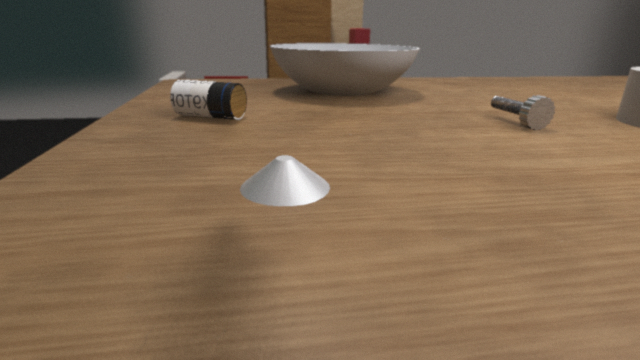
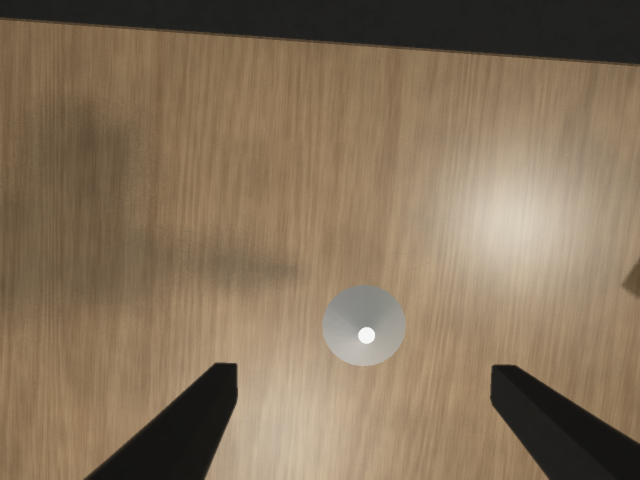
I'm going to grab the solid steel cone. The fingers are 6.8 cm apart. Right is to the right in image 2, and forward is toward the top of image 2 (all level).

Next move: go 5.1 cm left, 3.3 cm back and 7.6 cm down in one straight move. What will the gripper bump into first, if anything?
Nothing
